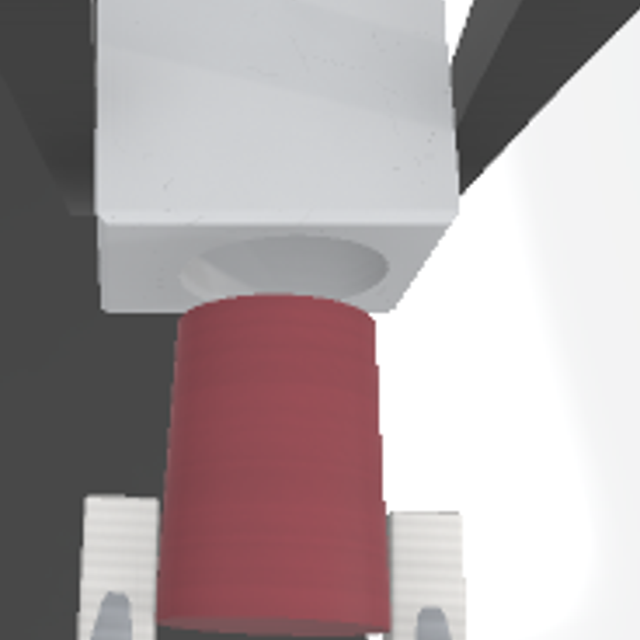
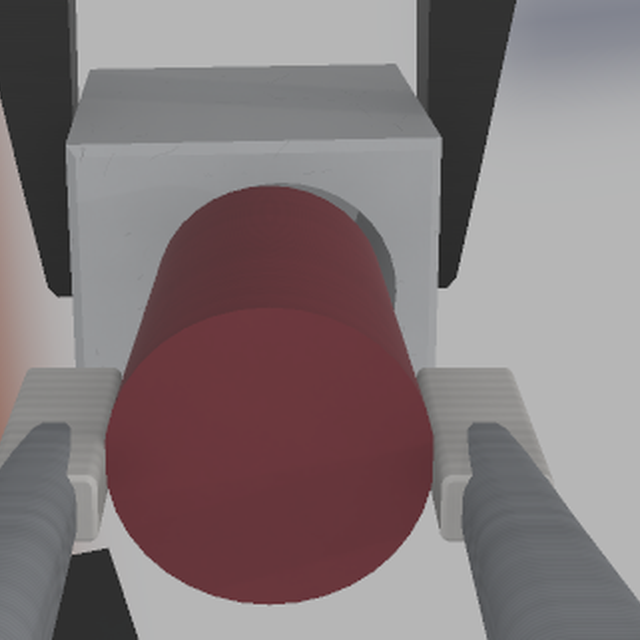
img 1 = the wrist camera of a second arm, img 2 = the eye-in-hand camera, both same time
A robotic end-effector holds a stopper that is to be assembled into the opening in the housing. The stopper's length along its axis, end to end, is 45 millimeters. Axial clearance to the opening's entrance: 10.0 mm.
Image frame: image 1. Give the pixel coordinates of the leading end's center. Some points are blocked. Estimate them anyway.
[276, 326]

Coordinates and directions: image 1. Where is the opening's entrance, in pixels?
[283, 275]

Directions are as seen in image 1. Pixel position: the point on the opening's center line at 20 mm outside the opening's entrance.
[288, 397]

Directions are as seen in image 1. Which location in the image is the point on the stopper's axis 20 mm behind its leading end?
[274, 455]

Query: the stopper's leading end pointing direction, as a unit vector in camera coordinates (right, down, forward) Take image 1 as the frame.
[0.04, -0.97, 0.25]

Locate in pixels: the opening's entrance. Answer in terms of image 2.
[280, 294]

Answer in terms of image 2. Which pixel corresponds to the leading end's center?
[269, 292]

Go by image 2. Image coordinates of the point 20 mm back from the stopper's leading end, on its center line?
[269, 356]

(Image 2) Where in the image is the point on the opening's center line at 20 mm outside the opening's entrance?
[289, 353]

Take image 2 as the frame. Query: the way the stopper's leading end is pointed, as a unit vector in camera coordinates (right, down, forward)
[0.00, -0.27, 0.96]

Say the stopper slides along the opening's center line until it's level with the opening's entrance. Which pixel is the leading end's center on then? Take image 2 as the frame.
[265, 266]

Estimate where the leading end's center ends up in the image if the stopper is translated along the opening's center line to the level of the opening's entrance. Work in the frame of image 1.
[273, 265]

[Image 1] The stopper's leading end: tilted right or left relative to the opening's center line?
Right

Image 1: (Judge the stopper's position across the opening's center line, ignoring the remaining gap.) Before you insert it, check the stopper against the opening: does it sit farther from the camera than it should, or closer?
Closer

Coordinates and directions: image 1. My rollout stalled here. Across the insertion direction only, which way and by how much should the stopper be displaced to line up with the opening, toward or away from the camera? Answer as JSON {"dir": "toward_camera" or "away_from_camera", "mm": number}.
{"dir": "away_from_camera", "mm": 4.4}
